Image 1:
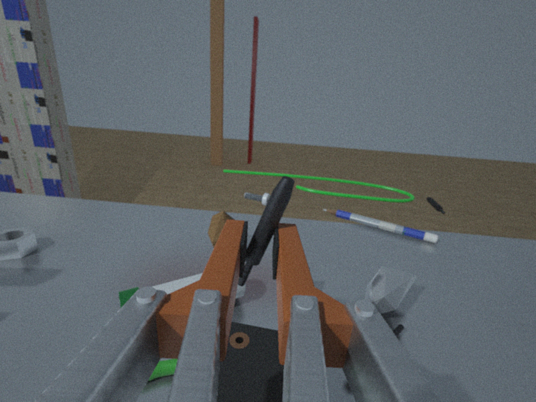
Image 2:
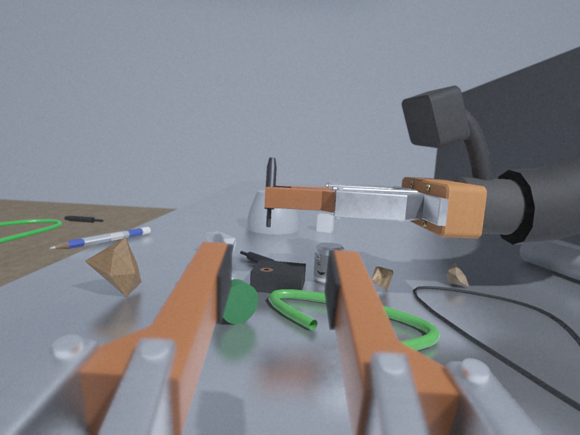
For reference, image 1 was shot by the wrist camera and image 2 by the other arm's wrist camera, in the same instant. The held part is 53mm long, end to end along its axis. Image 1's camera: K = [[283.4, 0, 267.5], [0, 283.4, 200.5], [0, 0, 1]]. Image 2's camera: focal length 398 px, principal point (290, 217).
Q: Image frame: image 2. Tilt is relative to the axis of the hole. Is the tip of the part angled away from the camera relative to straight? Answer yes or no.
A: no
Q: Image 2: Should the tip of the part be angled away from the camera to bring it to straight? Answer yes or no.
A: yes
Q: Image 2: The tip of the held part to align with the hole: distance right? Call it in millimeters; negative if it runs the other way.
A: 0
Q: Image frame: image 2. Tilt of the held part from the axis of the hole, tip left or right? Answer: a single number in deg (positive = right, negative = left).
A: -1
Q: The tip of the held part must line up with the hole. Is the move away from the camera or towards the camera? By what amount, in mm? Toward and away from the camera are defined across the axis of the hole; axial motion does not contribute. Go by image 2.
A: 1 mm away
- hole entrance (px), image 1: (239, 340)
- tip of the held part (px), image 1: (240, 284)
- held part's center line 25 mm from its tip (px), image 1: (261, 239)
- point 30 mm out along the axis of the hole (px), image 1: (241, 290)
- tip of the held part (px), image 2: (268, 227)
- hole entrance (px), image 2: (266, 269)
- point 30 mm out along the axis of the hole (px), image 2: (268, 231)
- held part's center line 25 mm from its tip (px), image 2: (270, 194)
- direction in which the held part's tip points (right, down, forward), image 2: [-0.05, 0.98, -0.17]
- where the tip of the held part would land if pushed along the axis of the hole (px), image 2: (266, 269)
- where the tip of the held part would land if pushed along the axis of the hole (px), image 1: (238, 339)
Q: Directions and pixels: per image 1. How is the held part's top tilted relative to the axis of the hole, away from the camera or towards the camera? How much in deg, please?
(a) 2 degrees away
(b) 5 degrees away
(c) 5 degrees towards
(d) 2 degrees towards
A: d
